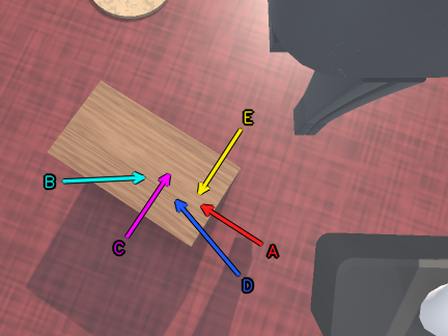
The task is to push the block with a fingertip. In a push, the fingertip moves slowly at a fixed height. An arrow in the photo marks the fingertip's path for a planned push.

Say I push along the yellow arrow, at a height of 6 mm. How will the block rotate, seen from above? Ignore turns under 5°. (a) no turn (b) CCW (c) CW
c
